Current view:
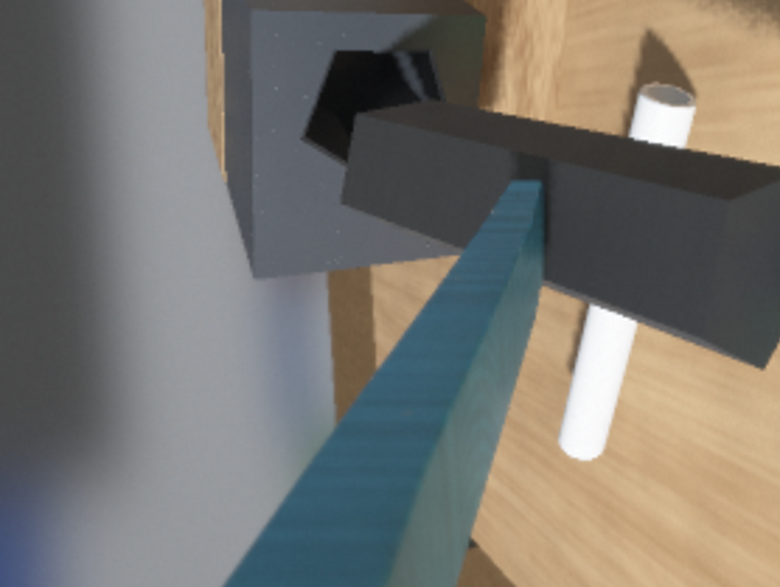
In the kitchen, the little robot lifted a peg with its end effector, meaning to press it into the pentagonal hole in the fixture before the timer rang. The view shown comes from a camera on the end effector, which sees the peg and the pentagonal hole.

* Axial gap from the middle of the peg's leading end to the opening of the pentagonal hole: 18 mm
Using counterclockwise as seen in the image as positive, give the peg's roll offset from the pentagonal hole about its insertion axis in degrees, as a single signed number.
4
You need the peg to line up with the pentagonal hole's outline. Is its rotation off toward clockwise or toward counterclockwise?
It's off toward counterclockwise.
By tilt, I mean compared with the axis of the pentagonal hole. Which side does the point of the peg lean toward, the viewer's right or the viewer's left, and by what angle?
The viewer's left, 19°
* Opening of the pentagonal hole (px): (381, 112)
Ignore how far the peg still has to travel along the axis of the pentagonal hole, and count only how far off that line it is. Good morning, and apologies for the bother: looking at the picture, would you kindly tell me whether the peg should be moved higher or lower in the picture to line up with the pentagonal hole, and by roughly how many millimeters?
Higher, by 7 mm
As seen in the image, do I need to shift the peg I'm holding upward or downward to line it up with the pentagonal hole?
upward
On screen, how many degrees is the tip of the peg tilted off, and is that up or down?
9°, down
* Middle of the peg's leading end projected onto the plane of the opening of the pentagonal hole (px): (380, 136)
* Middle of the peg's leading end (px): (400, 164)
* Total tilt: 21 degrees
